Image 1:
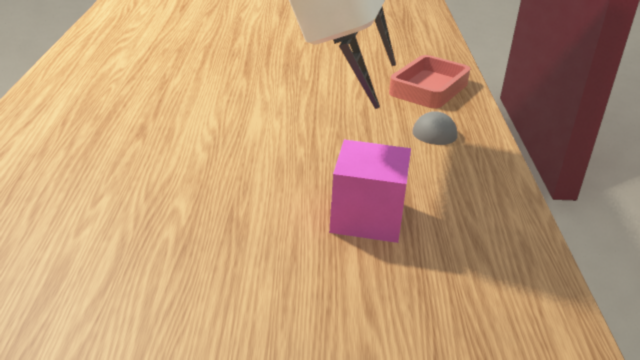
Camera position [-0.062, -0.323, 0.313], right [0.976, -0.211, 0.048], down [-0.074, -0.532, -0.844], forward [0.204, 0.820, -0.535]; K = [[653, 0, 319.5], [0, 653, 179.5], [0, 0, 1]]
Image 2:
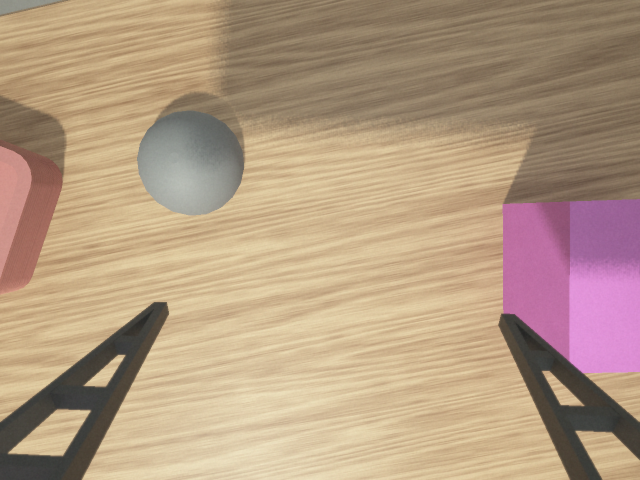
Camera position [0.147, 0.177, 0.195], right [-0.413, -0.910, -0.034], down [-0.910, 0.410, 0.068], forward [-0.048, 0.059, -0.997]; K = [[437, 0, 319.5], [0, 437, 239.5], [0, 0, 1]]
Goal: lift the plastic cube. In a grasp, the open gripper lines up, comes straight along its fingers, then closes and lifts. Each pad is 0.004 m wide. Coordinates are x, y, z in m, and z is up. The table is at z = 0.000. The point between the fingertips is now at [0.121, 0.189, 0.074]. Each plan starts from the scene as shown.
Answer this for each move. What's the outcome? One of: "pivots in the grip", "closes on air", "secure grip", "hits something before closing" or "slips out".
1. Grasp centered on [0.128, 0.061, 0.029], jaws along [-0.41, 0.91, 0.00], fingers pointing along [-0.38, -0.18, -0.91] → hits something before closing
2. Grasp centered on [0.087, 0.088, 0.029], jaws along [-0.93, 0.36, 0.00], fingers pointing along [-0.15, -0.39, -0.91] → secure grip
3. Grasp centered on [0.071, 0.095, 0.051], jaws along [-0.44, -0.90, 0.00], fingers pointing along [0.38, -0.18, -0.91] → secure grip
